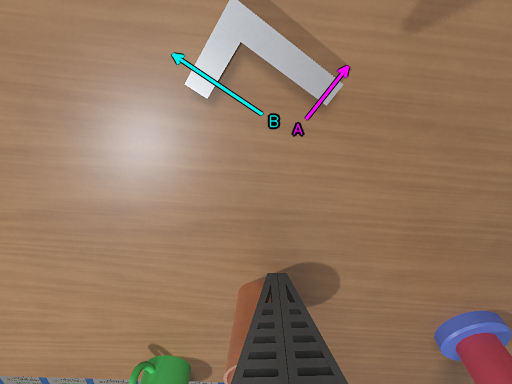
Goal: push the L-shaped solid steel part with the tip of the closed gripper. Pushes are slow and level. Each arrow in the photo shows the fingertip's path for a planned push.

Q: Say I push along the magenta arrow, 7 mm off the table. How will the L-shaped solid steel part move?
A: It slides, and turns counterclockwise by about 20° (seen from above).
